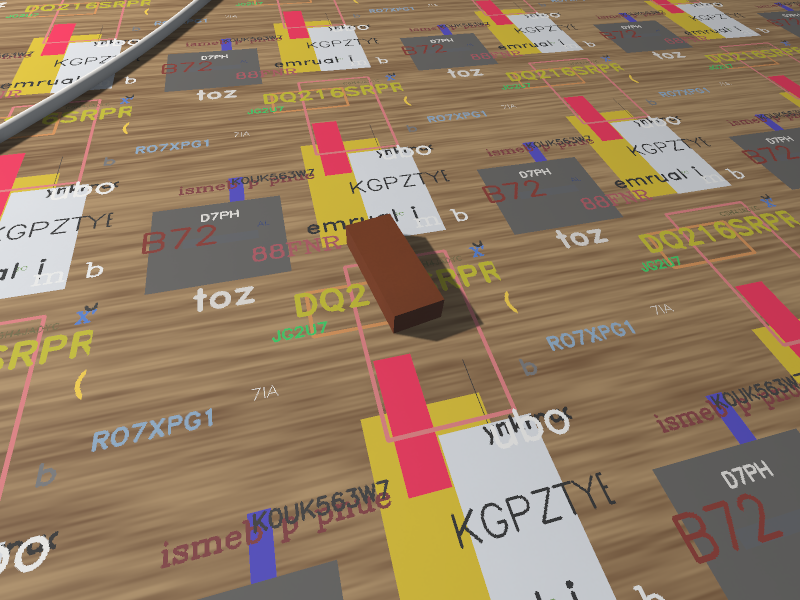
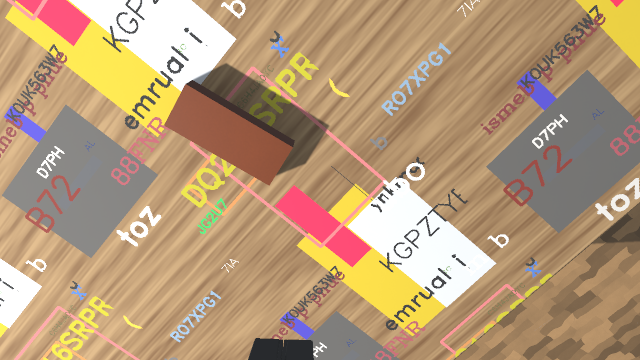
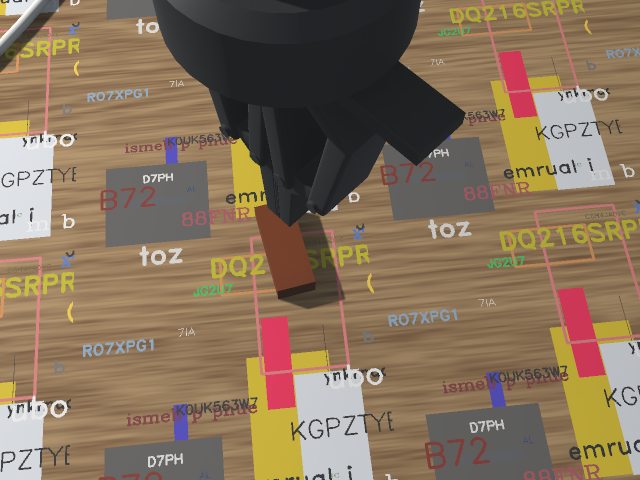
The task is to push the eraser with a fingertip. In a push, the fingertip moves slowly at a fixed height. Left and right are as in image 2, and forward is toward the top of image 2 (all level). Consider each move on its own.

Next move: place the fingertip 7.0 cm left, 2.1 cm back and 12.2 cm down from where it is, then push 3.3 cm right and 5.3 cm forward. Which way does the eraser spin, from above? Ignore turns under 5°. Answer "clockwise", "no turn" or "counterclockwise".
clockwise

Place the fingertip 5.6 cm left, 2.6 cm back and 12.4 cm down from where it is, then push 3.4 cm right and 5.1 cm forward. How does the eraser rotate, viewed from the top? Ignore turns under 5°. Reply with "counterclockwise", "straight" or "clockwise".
counterclockwise

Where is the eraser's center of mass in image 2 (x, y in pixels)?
(231, 133)

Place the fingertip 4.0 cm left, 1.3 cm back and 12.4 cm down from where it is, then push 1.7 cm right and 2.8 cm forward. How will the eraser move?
It slides, and turns counterclockwise by about 35° (seen from above).

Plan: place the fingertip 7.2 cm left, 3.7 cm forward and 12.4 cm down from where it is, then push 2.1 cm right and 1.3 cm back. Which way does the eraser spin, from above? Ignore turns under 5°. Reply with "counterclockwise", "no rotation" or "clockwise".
counterclockwise

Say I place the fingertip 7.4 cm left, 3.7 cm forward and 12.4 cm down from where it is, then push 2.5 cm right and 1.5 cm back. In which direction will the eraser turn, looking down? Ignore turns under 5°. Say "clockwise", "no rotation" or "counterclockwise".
counterclockwise

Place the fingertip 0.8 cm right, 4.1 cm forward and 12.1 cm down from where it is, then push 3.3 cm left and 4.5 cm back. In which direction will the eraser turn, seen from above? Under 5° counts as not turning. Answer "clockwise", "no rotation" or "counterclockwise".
clockwise
